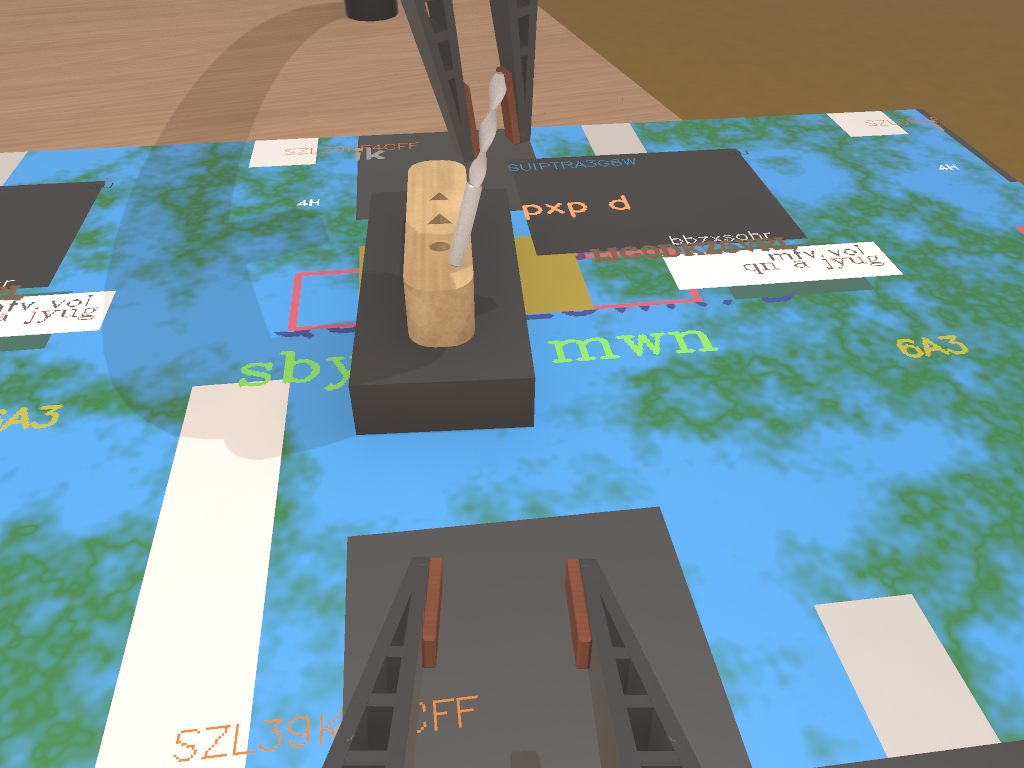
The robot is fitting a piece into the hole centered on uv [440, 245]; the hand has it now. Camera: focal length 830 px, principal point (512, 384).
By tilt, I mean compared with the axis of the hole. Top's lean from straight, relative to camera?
5.9° away from the camera.

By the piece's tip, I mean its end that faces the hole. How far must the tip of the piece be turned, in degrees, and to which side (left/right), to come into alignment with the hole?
14.9 degrees, right

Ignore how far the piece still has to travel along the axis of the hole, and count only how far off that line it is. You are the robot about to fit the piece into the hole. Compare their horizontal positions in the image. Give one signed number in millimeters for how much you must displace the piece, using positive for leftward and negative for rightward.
+4.9 mm

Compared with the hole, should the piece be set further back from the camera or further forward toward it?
Further back

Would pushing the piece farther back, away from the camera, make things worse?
No

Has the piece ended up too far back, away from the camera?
No
